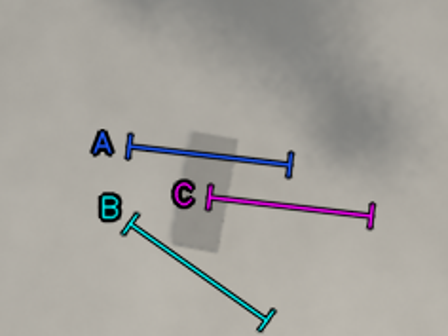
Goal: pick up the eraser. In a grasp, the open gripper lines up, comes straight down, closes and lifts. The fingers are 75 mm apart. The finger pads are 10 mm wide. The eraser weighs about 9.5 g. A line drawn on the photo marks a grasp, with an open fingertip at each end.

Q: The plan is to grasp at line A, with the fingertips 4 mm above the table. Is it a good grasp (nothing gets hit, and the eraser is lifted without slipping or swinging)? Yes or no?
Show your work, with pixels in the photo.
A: Open fingertips: (129, 146) and (289, 164)
Way in: clear.
The fingers overlap it by 8 mm from their tips.
Width at the pads: 20 mm
Once gripped, the pads press on it head-on.
Weight: about 9.5 g
Center of mass: (205, 192), 18 mm horizontally from the middle of where it's gripped
The pads can hold that.
Answer: Yes
